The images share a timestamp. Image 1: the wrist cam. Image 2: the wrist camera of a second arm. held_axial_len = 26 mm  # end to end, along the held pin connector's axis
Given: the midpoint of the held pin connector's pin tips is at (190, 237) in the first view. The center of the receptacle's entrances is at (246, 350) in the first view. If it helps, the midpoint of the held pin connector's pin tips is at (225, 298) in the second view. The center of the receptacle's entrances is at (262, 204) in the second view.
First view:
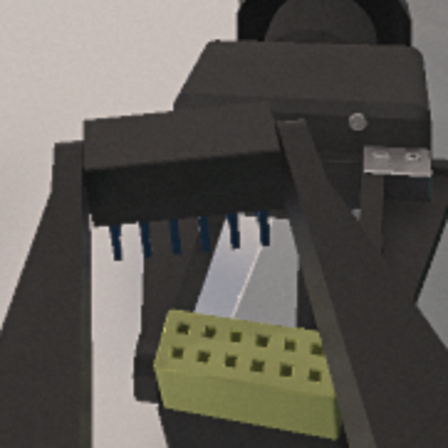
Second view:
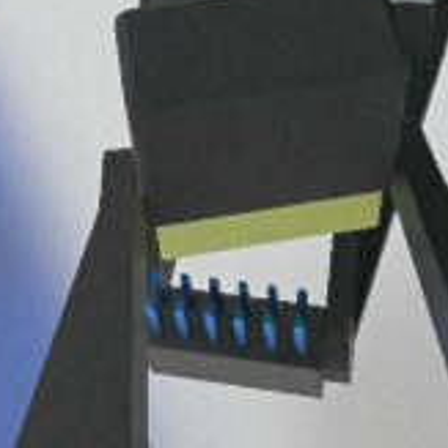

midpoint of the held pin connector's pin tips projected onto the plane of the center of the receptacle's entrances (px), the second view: (219, 220)

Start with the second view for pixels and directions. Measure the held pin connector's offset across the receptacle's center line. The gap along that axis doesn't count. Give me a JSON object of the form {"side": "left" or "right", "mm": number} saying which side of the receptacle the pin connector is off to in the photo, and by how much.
{"side": "left", "mm": 6.7}

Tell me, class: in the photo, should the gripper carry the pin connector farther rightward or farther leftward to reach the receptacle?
It should carry it farther rightward.
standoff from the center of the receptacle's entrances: 0.0285 m

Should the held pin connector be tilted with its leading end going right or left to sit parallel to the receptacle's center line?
right

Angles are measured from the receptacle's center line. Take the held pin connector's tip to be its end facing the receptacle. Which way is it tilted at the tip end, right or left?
left
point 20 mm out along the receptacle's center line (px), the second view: (263, 261)
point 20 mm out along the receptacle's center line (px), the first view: (233, 280)
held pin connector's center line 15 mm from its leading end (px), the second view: (234, 332)

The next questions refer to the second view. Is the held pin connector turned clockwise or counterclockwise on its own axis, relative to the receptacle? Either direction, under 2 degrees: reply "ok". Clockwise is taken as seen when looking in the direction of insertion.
counterclockwise

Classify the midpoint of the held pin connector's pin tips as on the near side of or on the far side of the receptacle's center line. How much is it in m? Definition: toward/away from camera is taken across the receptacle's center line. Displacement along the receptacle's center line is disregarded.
0.0023 m to the near side

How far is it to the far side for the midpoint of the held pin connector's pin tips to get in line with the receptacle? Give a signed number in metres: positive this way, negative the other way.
0.0023
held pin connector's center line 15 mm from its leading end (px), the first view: (183, 178)
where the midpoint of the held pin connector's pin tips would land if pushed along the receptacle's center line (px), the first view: (211, 338)
